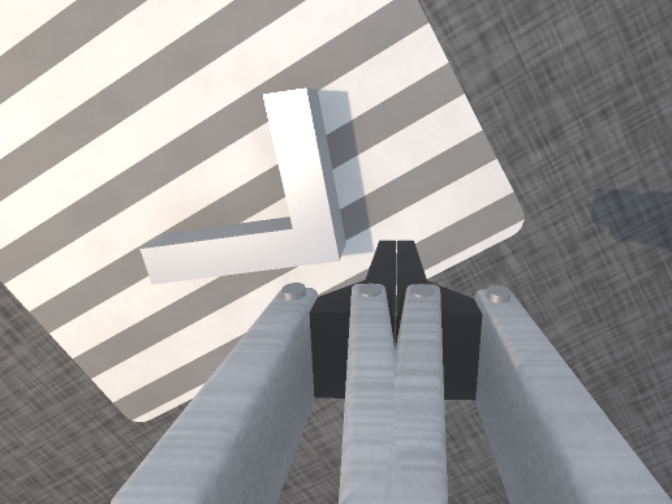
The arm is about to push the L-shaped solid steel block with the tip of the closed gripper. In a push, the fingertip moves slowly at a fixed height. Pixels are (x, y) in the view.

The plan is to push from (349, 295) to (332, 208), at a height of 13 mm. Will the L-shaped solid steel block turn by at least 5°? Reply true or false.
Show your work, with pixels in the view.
In the view, it goes mostly up.
The center of mass is at (270, 212).
The push's line passes right of the center of mass.
Pushing up, right of the center of mass, turns it counterclockwise.
Answer: true
